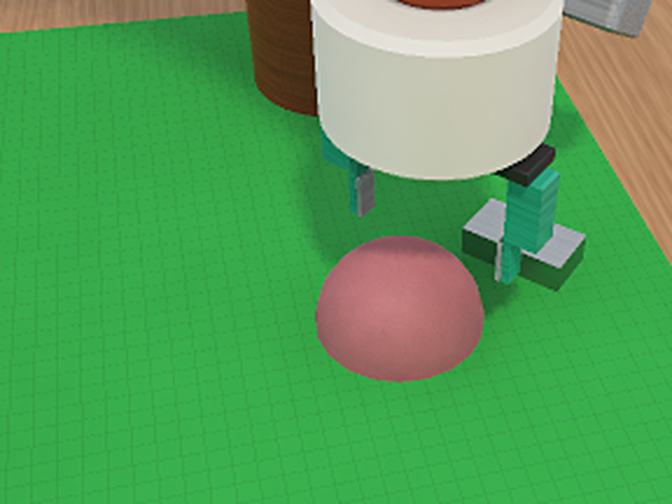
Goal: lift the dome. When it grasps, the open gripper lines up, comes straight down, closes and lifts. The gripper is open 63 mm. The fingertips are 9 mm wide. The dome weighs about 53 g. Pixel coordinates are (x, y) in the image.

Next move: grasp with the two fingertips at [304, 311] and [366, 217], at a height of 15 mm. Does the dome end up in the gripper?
No
